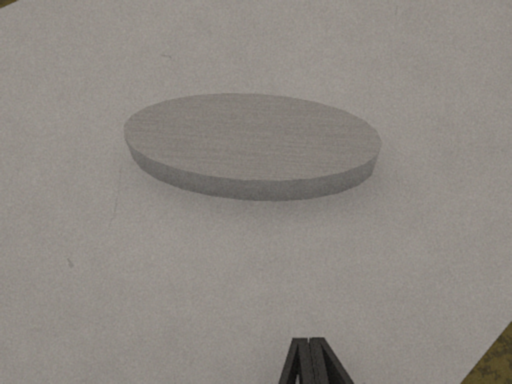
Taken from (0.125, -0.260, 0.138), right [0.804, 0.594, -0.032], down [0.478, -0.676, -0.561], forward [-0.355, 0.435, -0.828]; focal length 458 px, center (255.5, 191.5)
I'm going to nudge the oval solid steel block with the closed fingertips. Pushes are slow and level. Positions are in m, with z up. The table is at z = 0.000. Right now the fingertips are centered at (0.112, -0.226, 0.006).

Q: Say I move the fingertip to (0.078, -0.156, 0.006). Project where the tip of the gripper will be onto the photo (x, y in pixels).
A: (332, 140)

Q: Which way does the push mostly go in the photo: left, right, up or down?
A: up

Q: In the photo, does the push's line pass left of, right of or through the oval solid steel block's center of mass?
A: Right of it

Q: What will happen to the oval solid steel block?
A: It slides, and turns counterclockwise by about 25° (seen from above).
